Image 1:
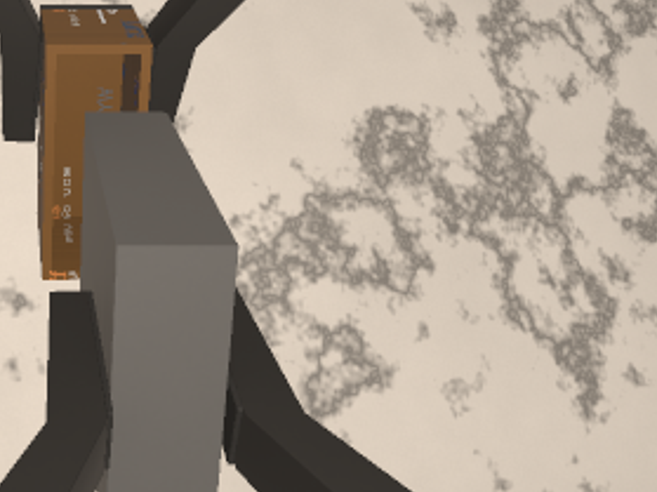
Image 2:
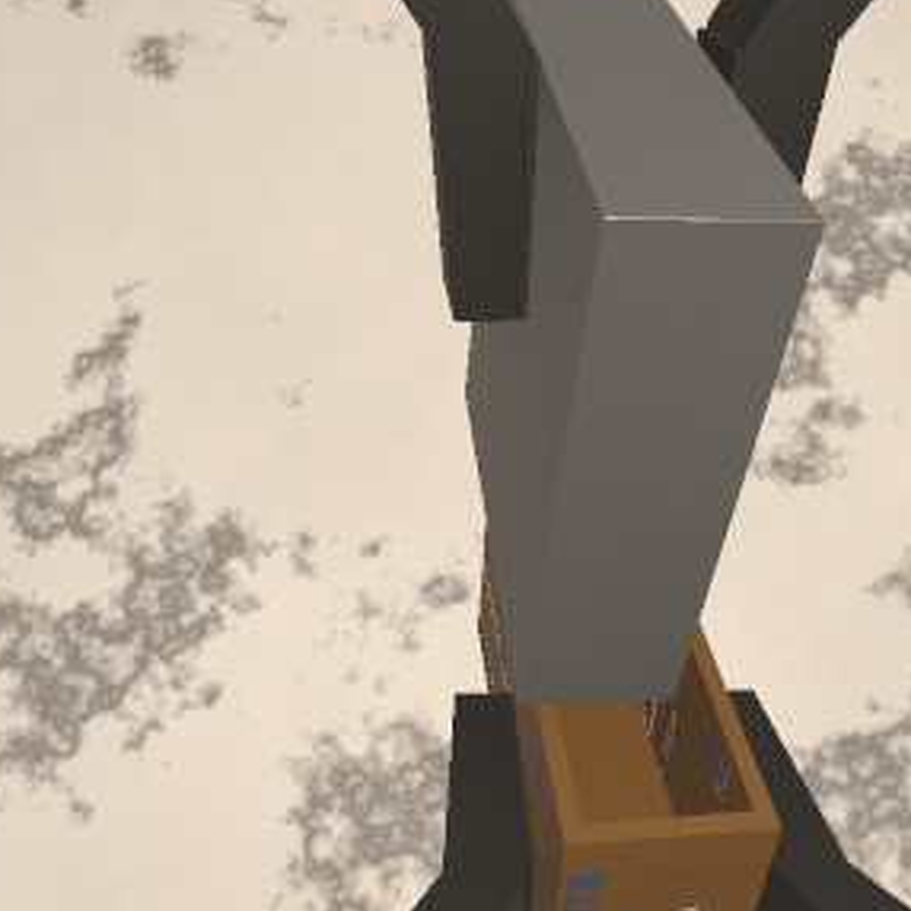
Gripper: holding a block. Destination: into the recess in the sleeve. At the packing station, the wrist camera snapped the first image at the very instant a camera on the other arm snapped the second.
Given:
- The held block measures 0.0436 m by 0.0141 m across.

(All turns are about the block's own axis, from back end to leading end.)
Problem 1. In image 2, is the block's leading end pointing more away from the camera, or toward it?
away
